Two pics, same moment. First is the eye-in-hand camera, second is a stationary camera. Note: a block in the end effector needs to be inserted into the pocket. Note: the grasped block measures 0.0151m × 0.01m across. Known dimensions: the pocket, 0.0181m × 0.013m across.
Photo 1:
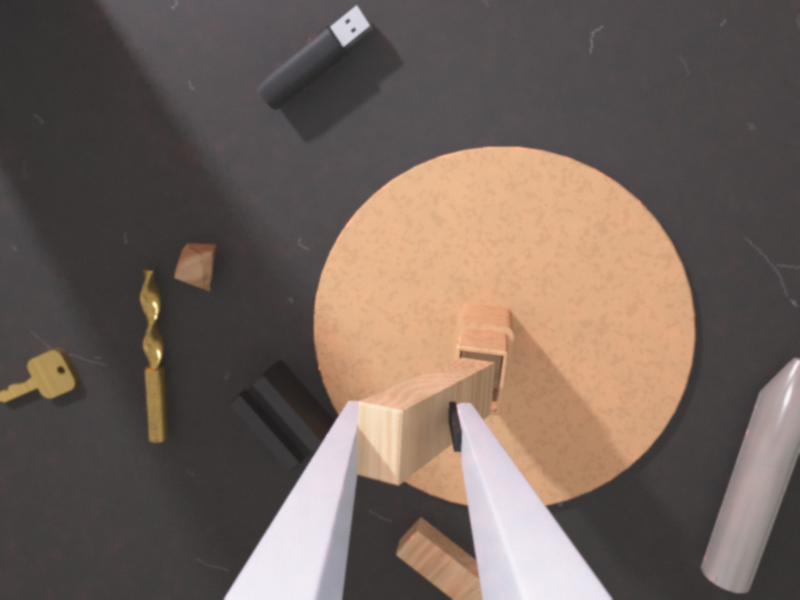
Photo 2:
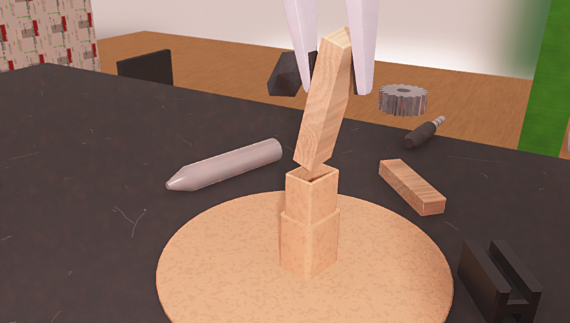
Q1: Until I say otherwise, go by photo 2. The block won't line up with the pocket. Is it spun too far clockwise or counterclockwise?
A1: It's spun 3° too far counterclockwise.

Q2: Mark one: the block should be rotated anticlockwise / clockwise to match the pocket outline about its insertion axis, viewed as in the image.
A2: clockwise

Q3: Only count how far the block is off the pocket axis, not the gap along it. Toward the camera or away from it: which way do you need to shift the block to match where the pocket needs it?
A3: Away

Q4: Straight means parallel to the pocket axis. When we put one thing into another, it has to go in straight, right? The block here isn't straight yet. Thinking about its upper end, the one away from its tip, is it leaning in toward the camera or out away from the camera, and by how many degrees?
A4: In toward the camera, 16 degrees.

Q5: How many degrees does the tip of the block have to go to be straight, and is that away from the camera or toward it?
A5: 16°, toward the camera

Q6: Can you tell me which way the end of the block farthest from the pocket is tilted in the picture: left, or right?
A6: Right

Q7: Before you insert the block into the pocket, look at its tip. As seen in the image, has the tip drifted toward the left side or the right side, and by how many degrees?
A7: The left side, 10 degrees

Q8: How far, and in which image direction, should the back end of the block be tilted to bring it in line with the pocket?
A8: 10° to the left
